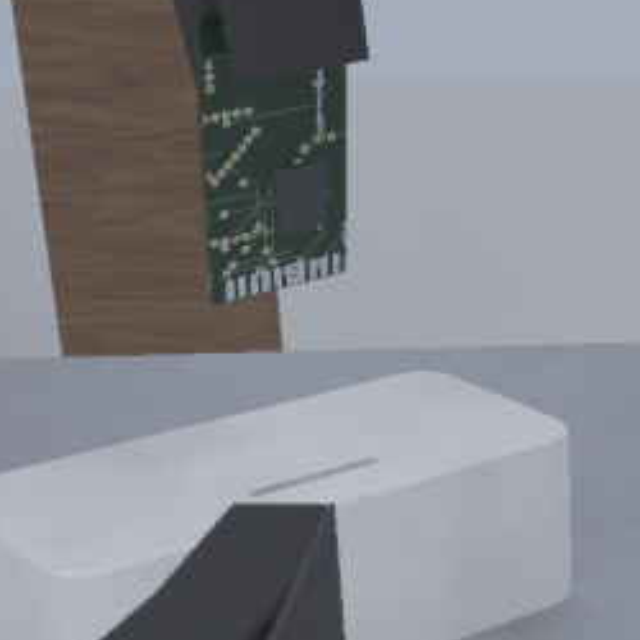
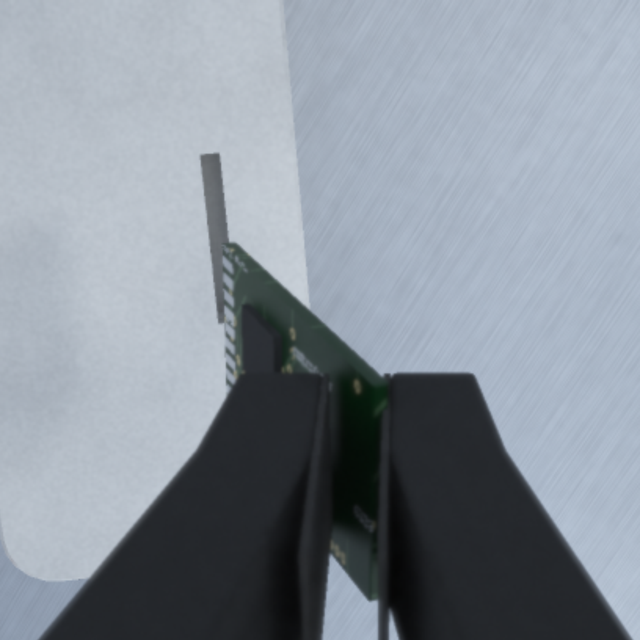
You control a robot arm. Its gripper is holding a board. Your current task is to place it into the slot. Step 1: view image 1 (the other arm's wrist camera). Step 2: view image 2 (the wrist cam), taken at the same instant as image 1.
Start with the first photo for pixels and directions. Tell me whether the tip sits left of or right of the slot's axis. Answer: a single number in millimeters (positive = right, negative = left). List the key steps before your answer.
Tip at (279, 286), slot at (315, 476)
Gap along the axis ≈ 32.8 mm
Pushed straight in, it lands at (296, 482)
Its miss has a component of 19.5 px left
Scale that way ≈ 6.21 px/mm
Offset = 19.5 / 6.21 = 3.1 mm
=> -3.1

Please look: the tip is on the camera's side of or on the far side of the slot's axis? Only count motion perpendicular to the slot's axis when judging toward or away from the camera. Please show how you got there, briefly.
The first photo: tip at (279, 286), slot at (315, 476)
The second photo: tip at (230, 334), slot at (218, 240)
Let g be the gap along the axis, d the offset away from the first photo's camera, and s the offset to the right in the first photo
s ≈ -3.1 mm
In the first photo it looks 29.8 mm out along the axis: 0.93 g + 0.36 d = 29.8
In the second photo it looks 0.4 mm across the axis (right is positive): -0.88 d + 0.47 s = 0.4
Solving: g = 32.9 mm, d = -2.1 mm
=> camera's side

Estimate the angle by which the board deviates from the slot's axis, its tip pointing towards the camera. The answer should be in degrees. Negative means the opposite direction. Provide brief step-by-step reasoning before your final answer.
If it were straight, the board would be seen about 75° from end-on
It's seen about 59° from end-on
Its rear end leans 75 - 59 = 16° towards the camera, so its tip points away from the camera
=> -16

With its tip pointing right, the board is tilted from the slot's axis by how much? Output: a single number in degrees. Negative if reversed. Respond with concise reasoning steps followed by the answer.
Tip at (279, 286)
30 mm back along its center line: (274, 107)
If it were straight, that would be at (261, 89)
The difference has a component of 11.3 px right
At about 6.95 px/mm, that's 11.3 / 6.95 = 1.6 mm
Its rear end leans asin(1.6 / 30) = 3° that way, so its tip points left
=> -3

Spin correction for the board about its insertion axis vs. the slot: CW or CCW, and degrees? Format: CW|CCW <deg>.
CCW 4

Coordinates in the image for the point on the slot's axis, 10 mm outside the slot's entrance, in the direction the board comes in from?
(310, 419)

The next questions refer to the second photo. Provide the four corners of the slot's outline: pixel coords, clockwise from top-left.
(199, 154), (219, 152), (237, 322), (218, 323)

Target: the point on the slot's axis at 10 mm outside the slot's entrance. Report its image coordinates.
(220, 257)

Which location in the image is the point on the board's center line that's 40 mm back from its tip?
(356, 471)

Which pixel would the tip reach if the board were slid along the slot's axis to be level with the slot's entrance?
(224, 266)

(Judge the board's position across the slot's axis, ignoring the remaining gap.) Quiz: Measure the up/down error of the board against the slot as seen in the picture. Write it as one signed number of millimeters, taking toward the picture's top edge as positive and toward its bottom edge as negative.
-3.8 mm

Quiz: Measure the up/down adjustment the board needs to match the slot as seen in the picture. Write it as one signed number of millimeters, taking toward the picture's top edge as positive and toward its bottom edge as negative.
+3.8 mm

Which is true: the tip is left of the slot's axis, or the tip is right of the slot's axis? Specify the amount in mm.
right, 0.6 mm
